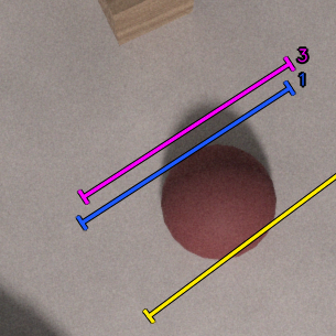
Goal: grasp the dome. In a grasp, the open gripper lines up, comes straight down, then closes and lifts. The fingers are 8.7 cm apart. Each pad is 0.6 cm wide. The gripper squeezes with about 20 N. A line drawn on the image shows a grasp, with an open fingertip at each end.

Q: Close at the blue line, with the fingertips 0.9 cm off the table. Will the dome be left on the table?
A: Yes.
